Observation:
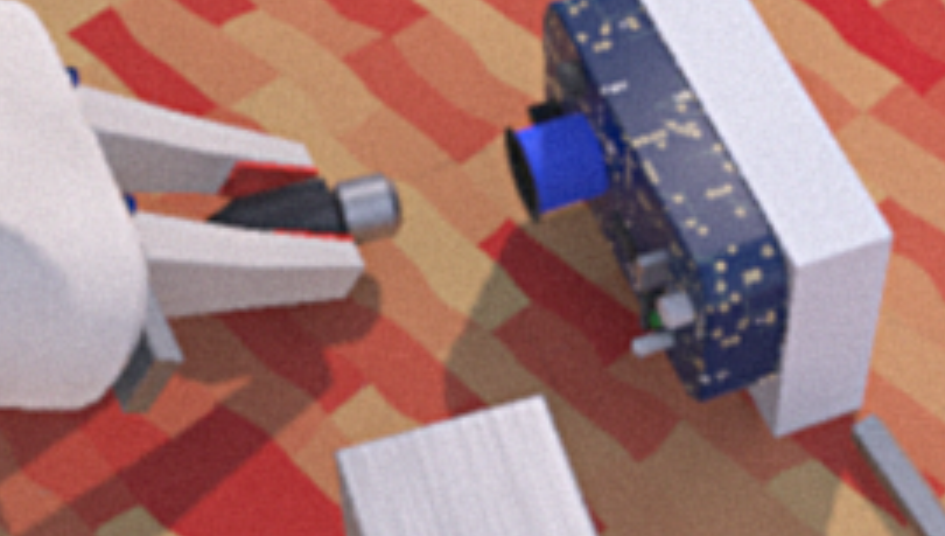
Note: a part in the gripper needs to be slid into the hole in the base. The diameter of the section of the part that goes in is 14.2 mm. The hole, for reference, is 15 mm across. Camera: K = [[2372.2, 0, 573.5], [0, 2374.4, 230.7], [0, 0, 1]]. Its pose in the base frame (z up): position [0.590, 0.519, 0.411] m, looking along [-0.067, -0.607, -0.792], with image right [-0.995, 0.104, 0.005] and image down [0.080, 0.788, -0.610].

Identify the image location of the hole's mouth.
[522, 175]
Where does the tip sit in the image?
[397, 201]
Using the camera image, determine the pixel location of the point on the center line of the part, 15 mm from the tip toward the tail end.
[328, 218]
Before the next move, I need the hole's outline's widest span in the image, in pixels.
73
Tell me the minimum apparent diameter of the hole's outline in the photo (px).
16
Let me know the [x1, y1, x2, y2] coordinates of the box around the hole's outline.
[509, 140, 535, 210]
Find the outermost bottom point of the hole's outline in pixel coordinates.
[533, 210]
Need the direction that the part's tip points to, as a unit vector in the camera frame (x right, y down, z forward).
[0.96, -0.23, 0.18]
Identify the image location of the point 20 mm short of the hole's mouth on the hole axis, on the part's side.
[430, 203]
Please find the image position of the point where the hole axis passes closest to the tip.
[419, 207]
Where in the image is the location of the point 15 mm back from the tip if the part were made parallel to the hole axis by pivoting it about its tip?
[330, 222]
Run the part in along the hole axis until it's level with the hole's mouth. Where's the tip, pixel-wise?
[496, 171]
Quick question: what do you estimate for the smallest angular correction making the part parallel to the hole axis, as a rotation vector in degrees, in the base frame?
[0, 0, 5]
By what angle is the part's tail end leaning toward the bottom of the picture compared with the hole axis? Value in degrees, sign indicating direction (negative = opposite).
-4
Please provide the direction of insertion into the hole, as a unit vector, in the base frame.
[-0.96, -0.28, 0.00]
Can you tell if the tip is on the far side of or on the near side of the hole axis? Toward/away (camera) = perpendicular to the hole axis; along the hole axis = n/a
far side
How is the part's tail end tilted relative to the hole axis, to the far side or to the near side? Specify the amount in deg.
3 deg to the far side
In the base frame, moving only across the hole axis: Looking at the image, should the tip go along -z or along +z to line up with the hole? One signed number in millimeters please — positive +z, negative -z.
16.8
